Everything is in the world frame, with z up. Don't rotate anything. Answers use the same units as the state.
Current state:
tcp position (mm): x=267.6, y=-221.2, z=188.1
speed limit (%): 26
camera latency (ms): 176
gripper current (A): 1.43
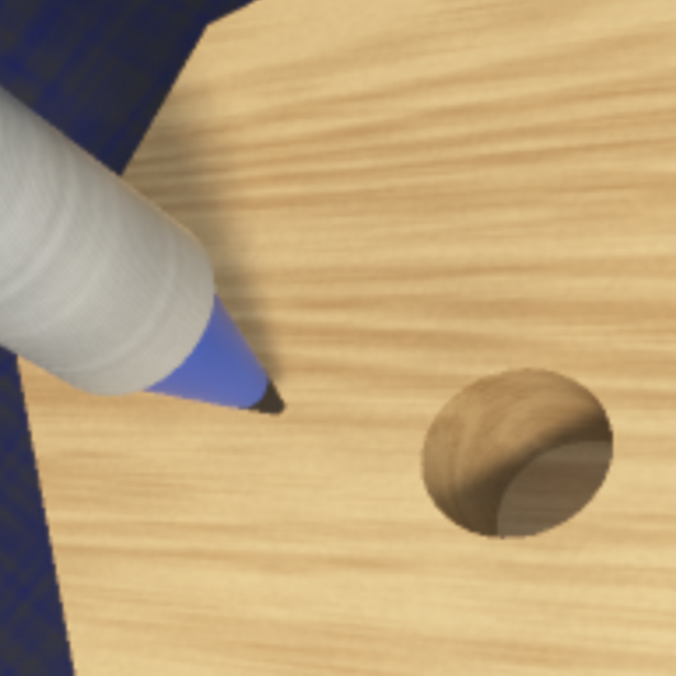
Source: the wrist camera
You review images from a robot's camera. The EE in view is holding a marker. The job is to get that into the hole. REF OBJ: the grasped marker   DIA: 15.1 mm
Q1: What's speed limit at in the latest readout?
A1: 26%

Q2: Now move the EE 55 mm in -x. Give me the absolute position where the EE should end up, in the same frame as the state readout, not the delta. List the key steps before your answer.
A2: Now at x=267.6, y=-221.2, z=188.1
Move by x=-55.0, y=0.0, z=0.0
x: 267.6 - 55.0 = 212.6
y: -221.2 + 0.0 = -221.2
z: 188.1 + 0.0 = 188.1
So: x=212.6, y=-221.2, z=188.1
